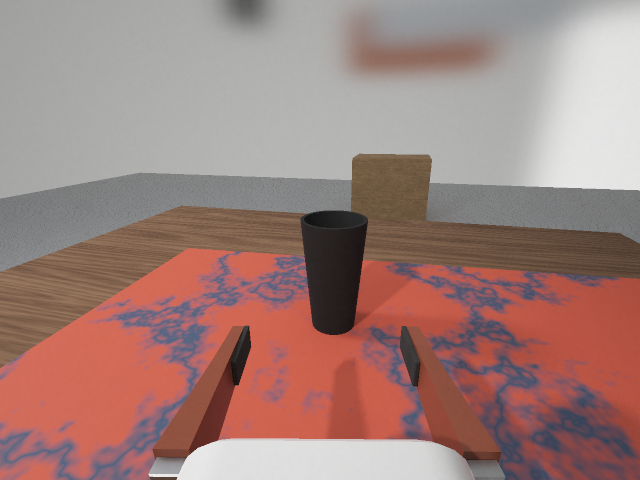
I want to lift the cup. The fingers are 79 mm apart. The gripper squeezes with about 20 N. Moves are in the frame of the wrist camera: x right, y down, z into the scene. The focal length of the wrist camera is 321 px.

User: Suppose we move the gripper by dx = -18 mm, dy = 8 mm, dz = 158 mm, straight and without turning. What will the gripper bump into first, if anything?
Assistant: The cup
